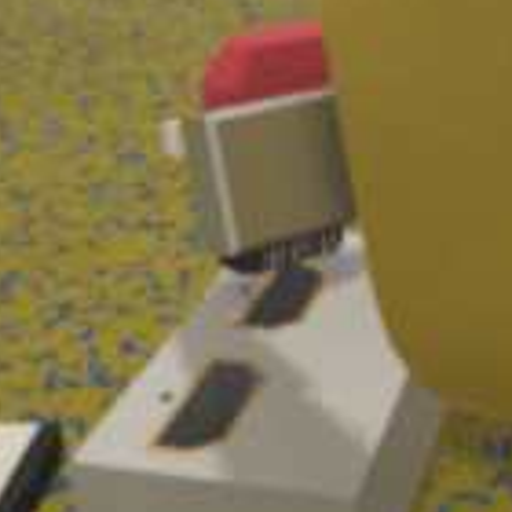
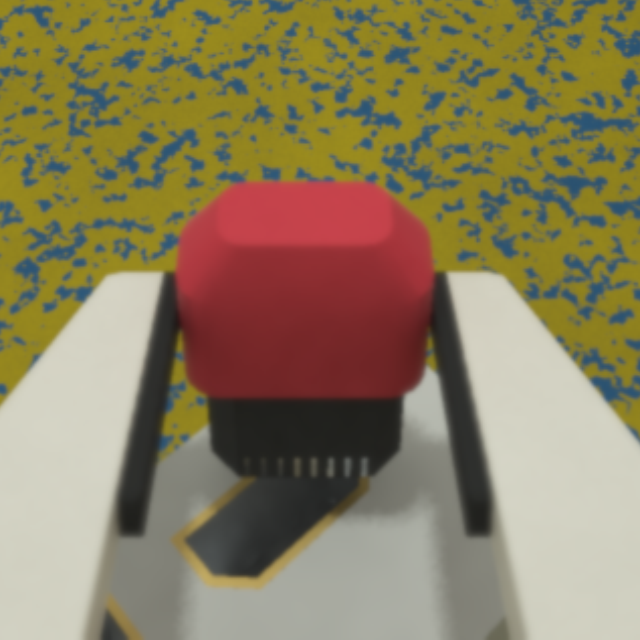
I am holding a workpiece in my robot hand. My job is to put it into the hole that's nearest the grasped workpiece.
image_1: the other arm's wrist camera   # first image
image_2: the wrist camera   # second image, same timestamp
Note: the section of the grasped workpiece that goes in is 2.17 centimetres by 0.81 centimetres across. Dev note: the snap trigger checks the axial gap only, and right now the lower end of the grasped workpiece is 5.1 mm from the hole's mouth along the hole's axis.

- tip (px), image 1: x=286, y=254
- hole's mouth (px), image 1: x=286, y=295
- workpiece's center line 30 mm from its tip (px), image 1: x=281, y=84
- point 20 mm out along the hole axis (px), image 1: x=283, y=183
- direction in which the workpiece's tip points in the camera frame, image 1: [0.00, 0.96, 0.28]
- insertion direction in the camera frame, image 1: [0.00, 0.96, 0.28]
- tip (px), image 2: x=305, y=444
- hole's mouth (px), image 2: x=284, y=502
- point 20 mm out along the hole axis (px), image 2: x=281, y=397
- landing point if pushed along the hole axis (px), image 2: x=306, y=469
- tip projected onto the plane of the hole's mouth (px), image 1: x=287, y=281

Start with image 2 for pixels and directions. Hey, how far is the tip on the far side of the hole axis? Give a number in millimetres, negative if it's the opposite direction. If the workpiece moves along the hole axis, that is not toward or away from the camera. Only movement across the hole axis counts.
+3.9

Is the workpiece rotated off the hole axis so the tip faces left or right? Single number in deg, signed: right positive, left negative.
0

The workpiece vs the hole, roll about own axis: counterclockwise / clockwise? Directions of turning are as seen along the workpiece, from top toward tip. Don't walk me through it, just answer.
clockwise

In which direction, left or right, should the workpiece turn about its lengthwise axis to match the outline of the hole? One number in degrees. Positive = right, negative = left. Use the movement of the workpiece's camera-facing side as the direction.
+42

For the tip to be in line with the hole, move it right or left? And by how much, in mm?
left, 2.6 mm

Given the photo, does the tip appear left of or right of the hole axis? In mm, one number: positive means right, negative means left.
+2.6
